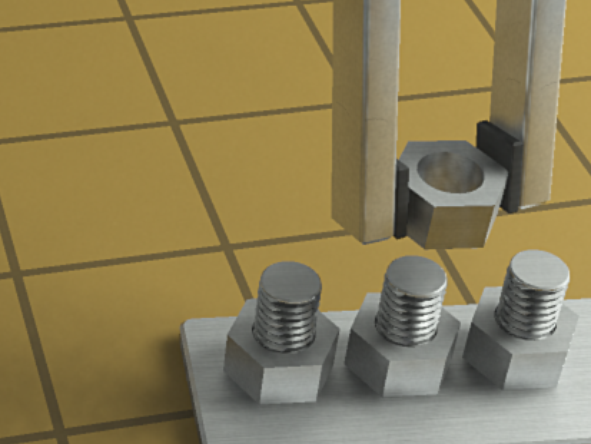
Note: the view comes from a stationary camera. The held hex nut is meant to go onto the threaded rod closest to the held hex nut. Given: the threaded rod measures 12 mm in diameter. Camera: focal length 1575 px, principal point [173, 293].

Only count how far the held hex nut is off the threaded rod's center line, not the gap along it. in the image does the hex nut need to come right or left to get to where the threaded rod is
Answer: left
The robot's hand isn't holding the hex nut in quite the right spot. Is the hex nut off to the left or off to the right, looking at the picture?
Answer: It's off to the right.
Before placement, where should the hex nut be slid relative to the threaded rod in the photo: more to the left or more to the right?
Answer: It should be slid more to the left.
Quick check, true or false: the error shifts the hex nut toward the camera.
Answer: False
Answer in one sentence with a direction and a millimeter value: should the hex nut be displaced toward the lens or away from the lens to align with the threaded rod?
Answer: It should be displaced 3.1 mm toward the lens.
